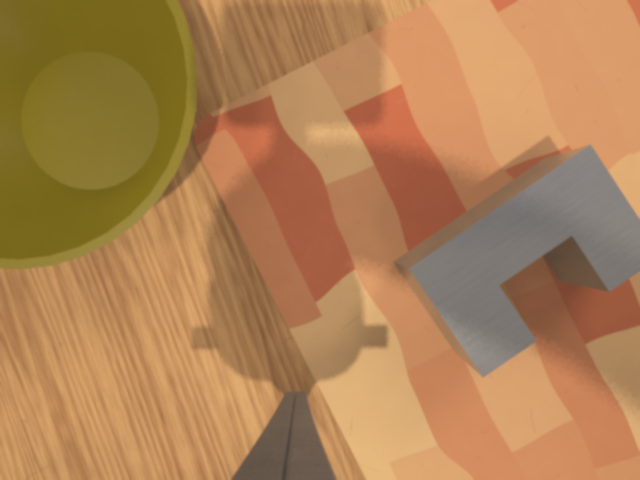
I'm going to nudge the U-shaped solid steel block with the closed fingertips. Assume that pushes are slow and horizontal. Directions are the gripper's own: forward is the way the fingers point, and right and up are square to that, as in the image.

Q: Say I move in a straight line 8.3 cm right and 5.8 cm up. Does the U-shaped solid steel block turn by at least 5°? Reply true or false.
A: false

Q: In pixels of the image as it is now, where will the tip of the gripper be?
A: [482, 274]

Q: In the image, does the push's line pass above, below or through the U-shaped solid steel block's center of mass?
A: Through it

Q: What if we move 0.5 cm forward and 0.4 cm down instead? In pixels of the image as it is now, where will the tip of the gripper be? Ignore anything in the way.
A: [296, 413]

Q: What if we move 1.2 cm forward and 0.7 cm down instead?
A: [297, 411]
